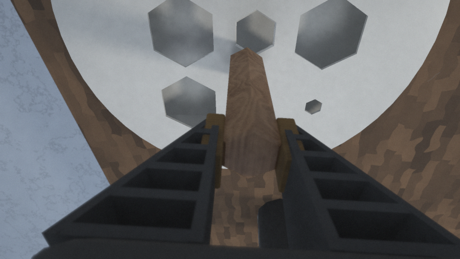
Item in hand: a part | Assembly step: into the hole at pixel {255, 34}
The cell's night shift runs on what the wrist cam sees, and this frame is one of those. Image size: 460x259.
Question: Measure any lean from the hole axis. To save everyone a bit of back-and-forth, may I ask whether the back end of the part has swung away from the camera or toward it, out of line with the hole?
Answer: Toward
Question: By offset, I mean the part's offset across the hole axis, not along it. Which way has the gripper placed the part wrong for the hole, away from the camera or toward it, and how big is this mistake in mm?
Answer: Away from the camera, 20.5 mm.
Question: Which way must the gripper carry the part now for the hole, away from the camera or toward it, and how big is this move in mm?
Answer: Toward the camera, 20.5 mm.
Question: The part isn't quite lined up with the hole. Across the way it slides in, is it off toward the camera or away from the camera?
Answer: away
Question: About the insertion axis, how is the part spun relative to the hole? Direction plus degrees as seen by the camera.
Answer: CW 3°
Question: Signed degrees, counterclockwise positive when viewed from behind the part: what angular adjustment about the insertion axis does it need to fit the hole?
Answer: +3
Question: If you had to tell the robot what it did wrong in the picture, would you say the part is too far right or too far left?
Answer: I'd say it's too far left.
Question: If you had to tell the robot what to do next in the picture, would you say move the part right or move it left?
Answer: I'd say move it right.
